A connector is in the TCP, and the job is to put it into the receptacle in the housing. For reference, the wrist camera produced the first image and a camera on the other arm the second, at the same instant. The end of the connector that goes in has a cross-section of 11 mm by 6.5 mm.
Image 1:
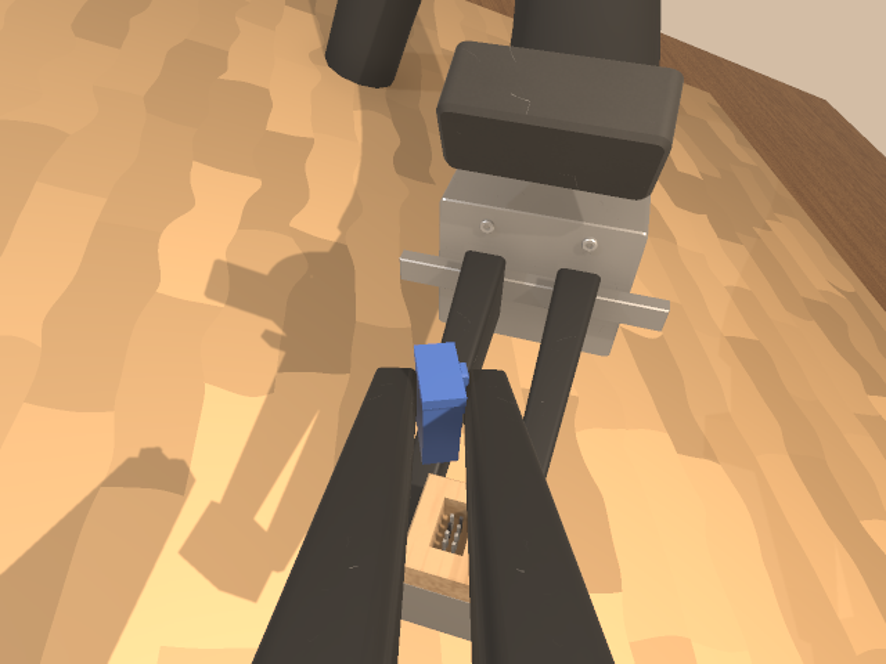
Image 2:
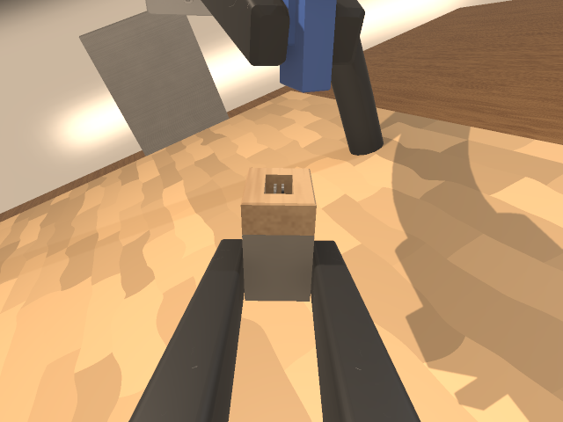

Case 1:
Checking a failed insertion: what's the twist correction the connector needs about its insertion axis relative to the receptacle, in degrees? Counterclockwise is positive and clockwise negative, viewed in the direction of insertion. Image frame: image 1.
-24.3°
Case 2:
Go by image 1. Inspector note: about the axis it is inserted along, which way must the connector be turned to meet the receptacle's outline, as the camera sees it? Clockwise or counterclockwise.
clockwise
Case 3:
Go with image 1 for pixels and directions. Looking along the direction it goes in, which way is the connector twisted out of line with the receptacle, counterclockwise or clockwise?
It's twisted 24.3° counterclockwise out of line.
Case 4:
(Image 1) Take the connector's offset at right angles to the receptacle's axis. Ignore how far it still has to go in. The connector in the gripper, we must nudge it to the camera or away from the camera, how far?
To the camera, 4.2 mm.
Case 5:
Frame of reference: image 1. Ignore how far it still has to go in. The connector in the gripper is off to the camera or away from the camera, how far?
Away from the camera, 4.2 mm.
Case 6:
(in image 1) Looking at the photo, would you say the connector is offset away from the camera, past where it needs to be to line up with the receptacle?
Yes
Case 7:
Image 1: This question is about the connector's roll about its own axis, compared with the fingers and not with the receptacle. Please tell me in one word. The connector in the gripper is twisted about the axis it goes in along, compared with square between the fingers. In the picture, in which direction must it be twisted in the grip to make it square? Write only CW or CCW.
CW
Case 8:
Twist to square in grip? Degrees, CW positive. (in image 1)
+9.1°
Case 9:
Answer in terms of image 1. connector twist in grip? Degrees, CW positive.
-9.1°
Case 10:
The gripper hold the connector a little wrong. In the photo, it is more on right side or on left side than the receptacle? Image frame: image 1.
Left side
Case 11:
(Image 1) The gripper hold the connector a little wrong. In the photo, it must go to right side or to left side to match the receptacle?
Right side
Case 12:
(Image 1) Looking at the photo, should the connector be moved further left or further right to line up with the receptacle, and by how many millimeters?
Further right, 4.2 mm
